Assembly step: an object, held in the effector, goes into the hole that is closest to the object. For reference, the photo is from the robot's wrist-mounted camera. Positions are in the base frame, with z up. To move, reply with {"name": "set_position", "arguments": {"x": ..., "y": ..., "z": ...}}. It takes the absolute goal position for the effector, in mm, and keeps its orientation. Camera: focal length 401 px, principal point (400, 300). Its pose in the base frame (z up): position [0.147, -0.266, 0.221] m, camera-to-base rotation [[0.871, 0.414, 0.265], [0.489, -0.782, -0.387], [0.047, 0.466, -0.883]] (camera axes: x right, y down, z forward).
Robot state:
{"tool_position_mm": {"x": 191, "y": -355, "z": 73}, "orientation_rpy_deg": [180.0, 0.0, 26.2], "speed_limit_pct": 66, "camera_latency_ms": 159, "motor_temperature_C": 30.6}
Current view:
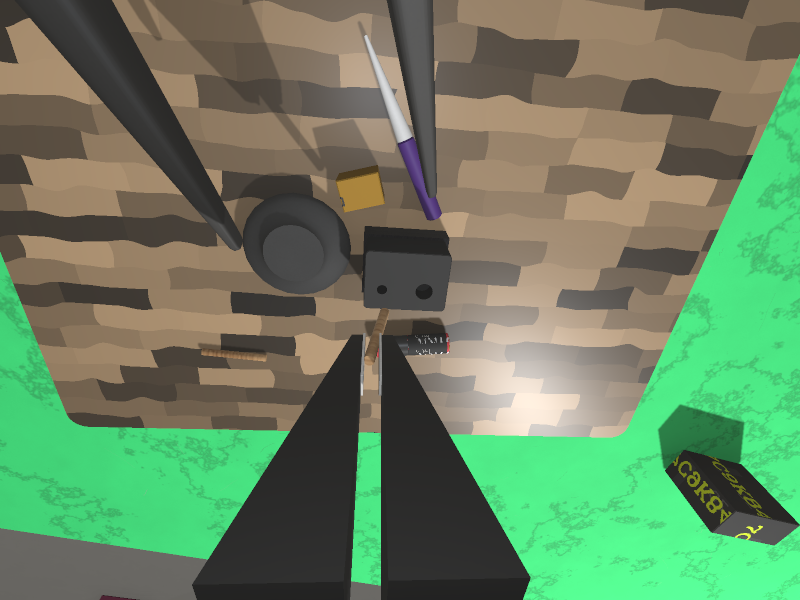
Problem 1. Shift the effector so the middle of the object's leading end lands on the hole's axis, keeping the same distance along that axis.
{"name": "set_position", "arguments": {"x": 189, "y": -354, "z": 73}}
